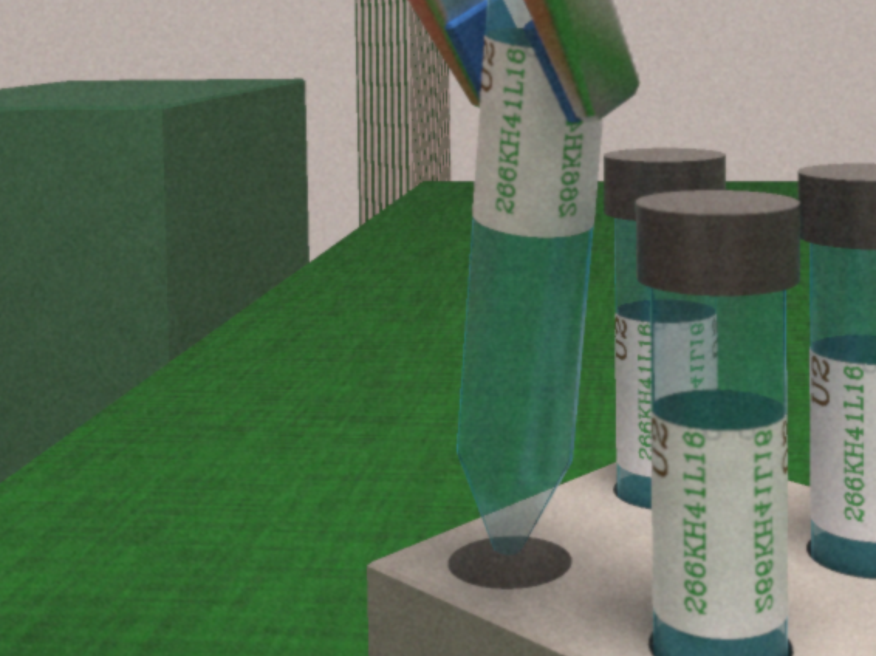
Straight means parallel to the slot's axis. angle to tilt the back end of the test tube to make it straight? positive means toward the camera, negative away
-8.6°

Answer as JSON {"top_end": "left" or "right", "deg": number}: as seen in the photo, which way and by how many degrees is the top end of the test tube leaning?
{"top_end": "right", "deg": 4.9}

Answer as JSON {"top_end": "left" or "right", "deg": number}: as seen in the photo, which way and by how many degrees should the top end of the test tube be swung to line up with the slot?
{"top_end": "left", "deg": 4.9}
